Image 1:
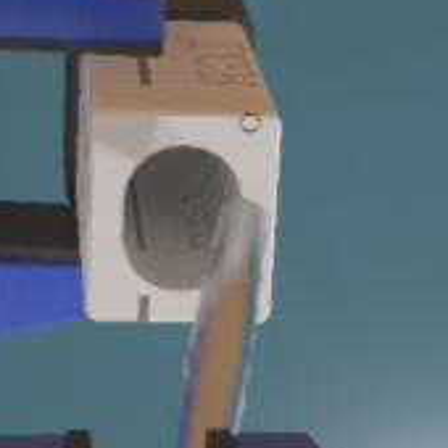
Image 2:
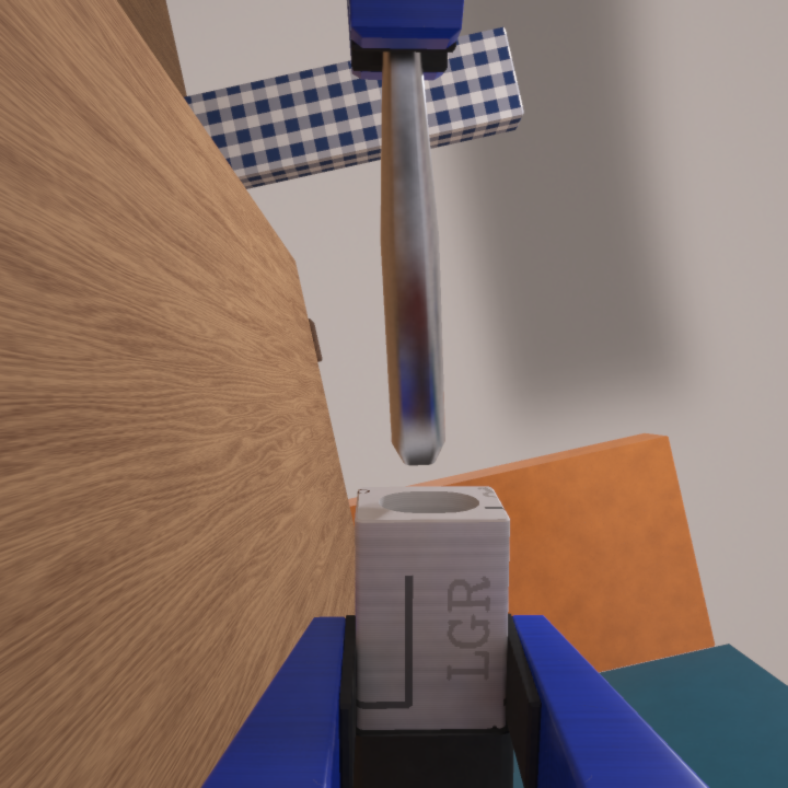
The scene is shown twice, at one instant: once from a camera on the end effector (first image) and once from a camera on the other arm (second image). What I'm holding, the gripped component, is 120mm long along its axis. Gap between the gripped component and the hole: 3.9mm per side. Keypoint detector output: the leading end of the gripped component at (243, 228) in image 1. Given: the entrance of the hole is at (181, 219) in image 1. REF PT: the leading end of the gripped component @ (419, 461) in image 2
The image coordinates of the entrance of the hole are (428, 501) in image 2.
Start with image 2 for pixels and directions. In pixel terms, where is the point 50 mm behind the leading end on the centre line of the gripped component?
(406, 173)

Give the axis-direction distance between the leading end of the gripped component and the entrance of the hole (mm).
5.7 mm

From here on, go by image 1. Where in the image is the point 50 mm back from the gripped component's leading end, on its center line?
(206, 428)

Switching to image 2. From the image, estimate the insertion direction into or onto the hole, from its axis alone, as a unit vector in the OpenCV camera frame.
[0.00, 0.99, 0.14]

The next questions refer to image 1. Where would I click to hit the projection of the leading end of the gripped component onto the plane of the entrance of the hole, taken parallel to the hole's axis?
(237, 209)

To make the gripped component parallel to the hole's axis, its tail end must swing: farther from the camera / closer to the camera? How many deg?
Farther, 6°

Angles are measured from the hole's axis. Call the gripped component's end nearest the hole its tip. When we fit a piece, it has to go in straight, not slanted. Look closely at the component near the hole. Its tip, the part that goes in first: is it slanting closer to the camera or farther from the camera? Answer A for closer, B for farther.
B

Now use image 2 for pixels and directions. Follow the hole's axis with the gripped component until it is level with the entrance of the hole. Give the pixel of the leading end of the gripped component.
(419, 492)

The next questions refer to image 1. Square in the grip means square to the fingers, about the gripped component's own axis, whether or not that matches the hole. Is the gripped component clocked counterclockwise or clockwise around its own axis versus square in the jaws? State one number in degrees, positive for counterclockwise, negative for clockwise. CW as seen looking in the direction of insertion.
-6

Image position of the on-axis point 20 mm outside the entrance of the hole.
(198, 295)

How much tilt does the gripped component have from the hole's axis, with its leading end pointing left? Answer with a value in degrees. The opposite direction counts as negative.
-9

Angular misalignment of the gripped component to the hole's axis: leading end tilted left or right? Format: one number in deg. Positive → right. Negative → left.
9

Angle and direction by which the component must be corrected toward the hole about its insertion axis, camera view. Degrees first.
4° counterclockwise

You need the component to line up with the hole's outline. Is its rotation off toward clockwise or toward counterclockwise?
It's off toward clockwise.
